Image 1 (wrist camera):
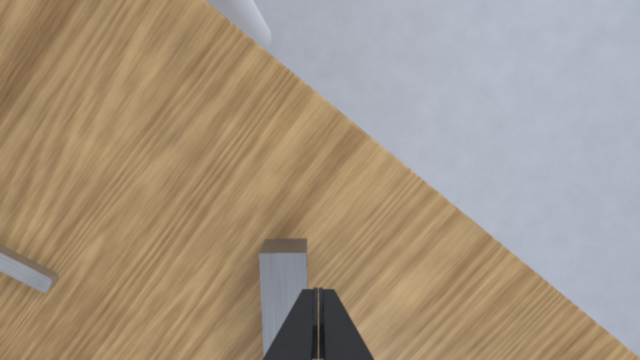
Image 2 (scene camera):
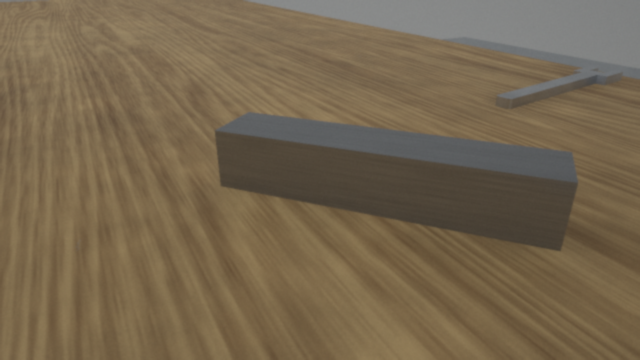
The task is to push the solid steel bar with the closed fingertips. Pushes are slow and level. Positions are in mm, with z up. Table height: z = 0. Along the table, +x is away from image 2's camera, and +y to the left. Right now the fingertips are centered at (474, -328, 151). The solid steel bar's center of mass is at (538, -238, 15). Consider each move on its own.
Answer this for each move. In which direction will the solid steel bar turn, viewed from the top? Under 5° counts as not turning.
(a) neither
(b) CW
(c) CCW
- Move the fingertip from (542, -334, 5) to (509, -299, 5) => b
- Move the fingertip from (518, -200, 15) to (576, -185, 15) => b
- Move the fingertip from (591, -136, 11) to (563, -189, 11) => a
